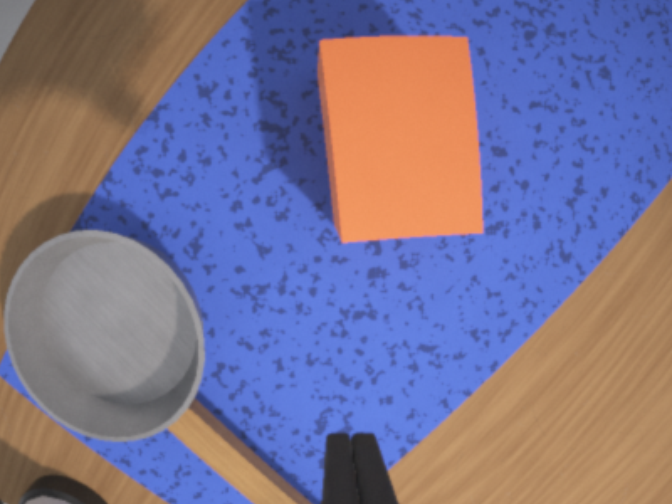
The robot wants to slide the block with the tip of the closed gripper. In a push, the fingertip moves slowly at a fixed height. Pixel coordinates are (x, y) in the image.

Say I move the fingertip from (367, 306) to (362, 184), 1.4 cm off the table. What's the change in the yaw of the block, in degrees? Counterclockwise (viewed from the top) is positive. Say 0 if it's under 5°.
-6
